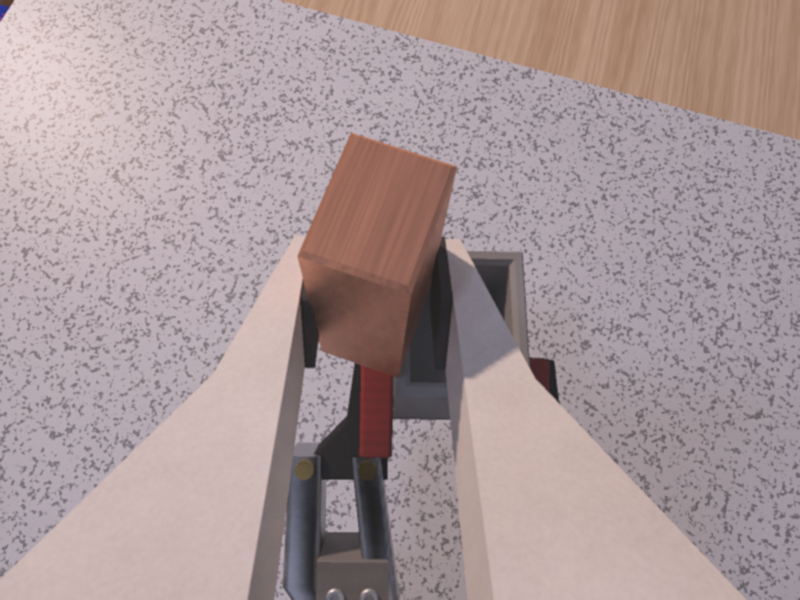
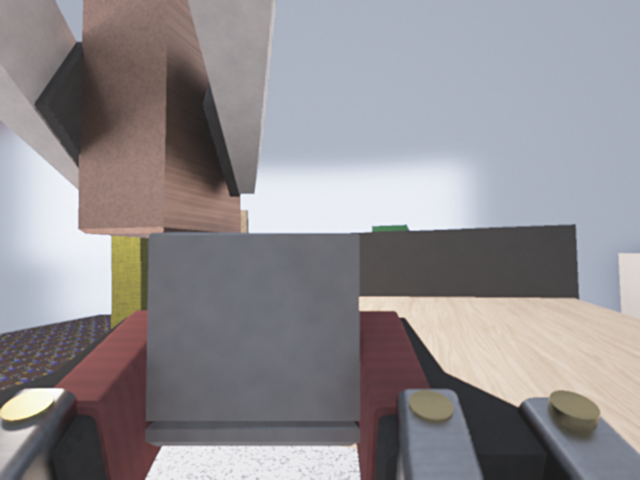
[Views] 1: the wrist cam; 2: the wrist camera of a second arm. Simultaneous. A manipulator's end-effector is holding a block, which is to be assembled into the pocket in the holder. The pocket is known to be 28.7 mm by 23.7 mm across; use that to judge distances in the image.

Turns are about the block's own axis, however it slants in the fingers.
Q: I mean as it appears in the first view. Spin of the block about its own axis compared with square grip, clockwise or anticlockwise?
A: Clockwise

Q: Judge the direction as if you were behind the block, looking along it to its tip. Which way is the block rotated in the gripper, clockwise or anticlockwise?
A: Clockwise

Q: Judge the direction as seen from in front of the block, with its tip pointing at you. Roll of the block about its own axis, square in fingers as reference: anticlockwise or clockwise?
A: Anticlockwise

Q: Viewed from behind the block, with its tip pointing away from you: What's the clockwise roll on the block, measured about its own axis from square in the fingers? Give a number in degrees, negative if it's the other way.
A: 19
